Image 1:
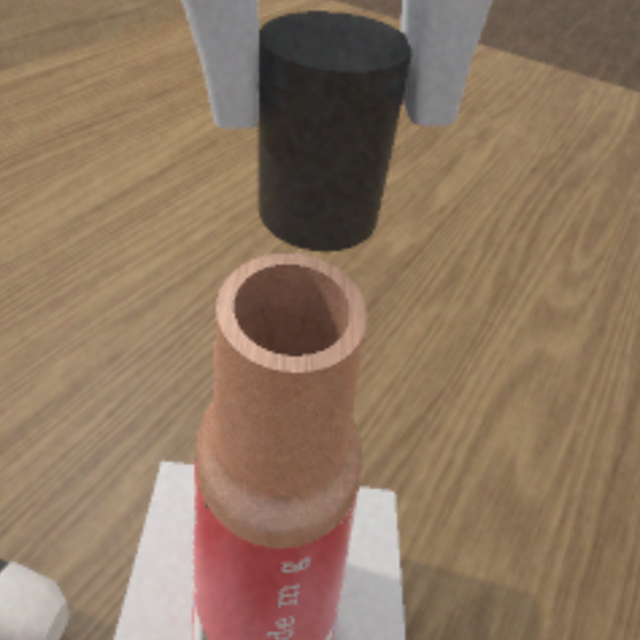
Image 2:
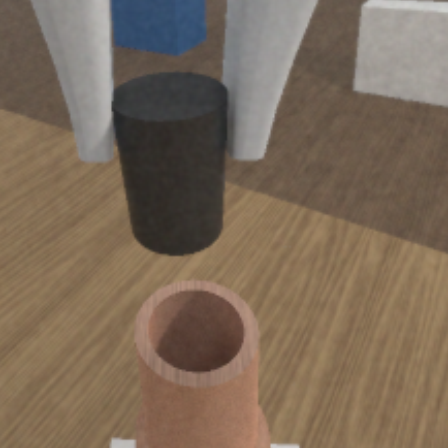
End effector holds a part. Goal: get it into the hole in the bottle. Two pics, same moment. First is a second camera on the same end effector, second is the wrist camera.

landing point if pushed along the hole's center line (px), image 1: [305, 327]
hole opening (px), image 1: [291, 306]
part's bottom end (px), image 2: [176, 223]
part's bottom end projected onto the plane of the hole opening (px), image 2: [182, 310]
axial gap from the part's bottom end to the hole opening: 27.6 mm
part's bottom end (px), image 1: [318, 210]
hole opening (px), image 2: [195, 327]
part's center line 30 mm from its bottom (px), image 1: [333, 53]
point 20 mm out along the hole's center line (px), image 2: [191, 263]
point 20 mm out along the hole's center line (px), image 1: [299, 224]
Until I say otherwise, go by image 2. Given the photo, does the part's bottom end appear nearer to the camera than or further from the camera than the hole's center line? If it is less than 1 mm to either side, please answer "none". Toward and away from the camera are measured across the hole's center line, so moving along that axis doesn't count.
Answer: further
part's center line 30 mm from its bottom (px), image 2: [169, 105]
